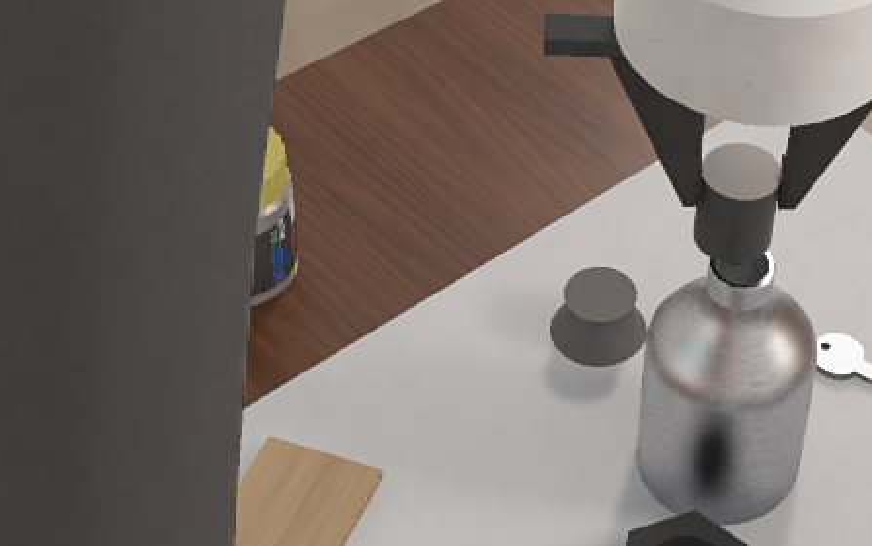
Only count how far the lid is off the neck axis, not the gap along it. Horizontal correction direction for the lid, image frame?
right
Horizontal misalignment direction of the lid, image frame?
left
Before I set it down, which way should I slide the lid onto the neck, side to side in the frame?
Right
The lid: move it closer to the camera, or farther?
Closer
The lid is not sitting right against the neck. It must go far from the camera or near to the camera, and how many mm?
Near to the camera, by 4.3 mm.
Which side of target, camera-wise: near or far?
Far.
